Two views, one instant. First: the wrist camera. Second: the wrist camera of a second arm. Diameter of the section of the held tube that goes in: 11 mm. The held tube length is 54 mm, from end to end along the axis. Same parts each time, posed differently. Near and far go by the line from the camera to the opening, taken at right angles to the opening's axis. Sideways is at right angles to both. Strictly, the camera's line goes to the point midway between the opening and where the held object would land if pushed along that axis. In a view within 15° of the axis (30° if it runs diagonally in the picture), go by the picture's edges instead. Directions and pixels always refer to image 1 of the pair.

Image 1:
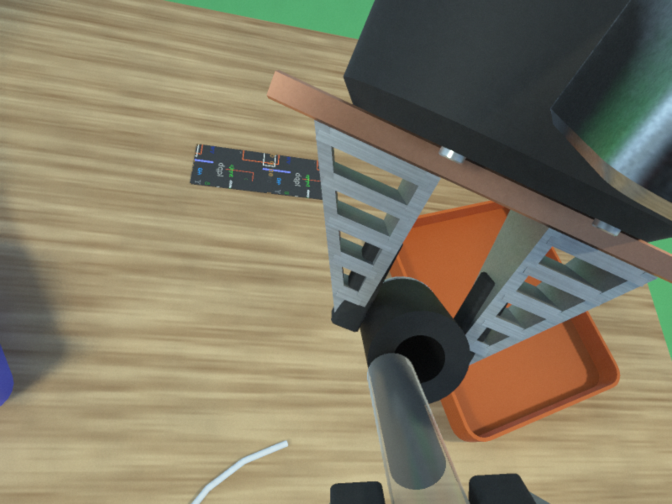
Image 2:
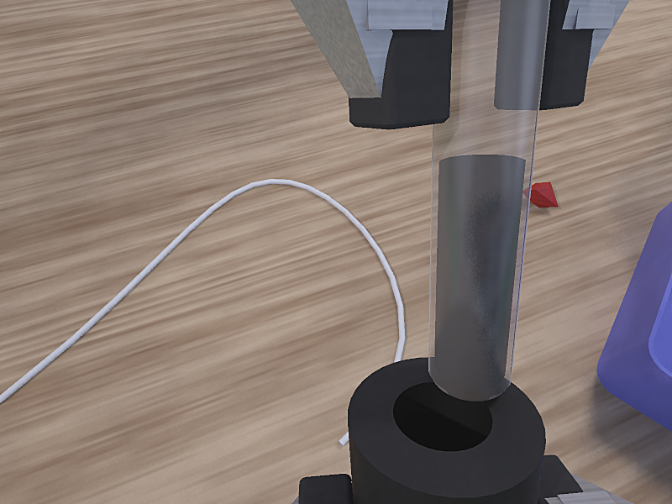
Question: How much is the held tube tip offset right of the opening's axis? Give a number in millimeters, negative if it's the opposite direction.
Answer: -7.3

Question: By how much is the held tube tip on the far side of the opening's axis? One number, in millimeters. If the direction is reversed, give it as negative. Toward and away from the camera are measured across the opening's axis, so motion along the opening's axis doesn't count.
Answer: +0.1

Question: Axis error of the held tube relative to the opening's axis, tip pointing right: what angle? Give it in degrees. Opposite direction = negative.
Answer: 0

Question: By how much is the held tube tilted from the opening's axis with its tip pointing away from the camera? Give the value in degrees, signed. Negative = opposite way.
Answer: 0

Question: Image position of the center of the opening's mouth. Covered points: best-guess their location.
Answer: (419, 359)

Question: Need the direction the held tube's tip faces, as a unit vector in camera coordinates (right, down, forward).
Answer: [-0.03, -0.24, 0.97]

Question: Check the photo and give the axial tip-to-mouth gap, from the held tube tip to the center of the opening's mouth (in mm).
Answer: 1.1

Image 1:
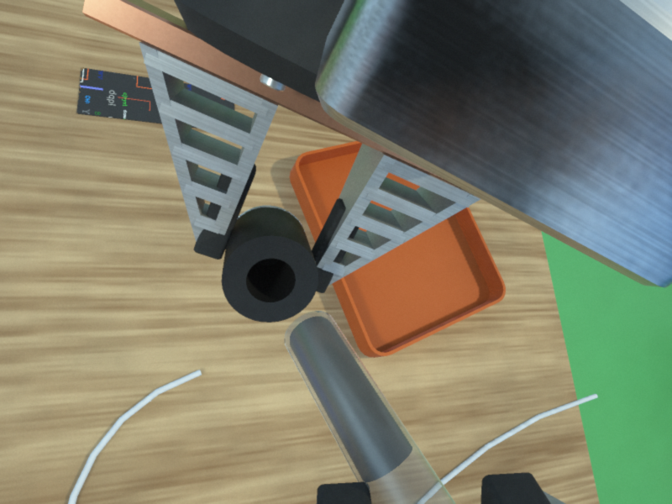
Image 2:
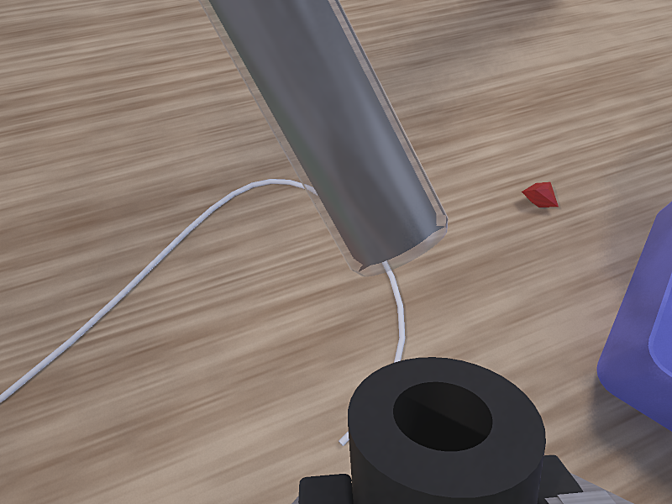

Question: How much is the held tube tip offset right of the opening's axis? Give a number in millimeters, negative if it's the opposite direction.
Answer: +6.2

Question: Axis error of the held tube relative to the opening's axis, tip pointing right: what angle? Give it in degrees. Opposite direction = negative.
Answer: -17

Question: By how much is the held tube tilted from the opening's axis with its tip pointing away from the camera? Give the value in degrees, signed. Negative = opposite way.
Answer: -21

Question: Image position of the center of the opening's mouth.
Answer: (271, 280)

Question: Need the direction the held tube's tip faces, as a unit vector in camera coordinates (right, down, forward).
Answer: [-0.47, -0.61, 0.64]

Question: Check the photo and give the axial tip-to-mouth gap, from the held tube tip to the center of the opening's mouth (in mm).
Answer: 23.9

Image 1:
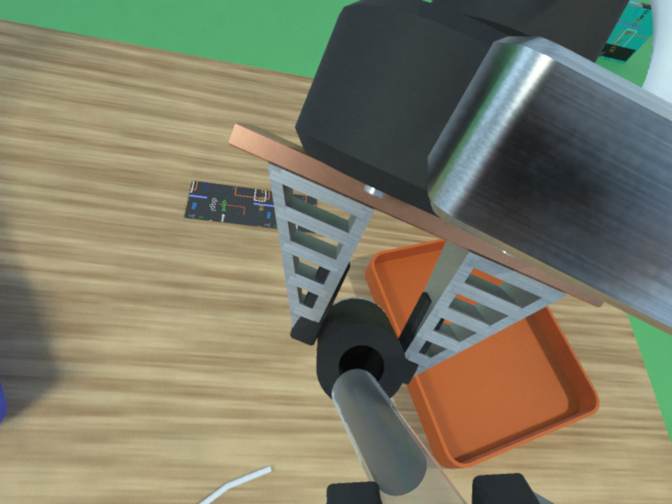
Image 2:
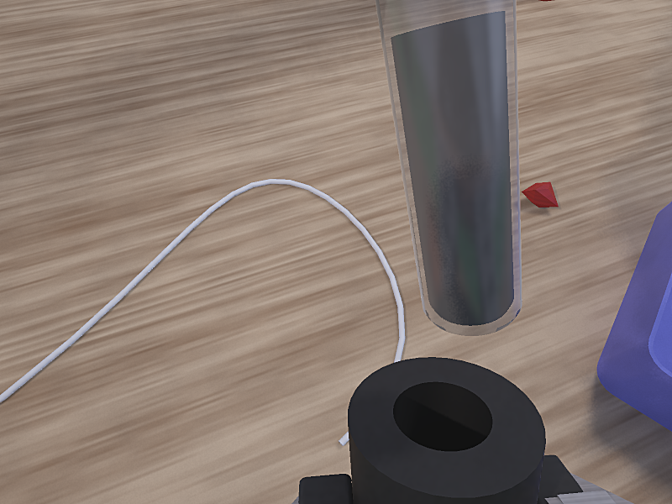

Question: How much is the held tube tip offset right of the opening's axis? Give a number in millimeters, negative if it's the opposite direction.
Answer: -2.7

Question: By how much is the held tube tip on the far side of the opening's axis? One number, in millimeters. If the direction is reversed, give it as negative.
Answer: -1.5

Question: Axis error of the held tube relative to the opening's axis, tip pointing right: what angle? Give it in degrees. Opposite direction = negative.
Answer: -11

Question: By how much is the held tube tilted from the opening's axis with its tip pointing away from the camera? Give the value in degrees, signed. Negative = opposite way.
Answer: 0

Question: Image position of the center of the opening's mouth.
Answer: (361, 367)

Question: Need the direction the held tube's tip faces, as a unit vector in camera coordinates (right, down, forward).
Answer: [-0.21, -0.12, 0.97]

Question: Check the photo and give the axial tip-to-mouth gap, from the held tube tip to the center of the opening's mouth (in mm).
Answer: 14.8
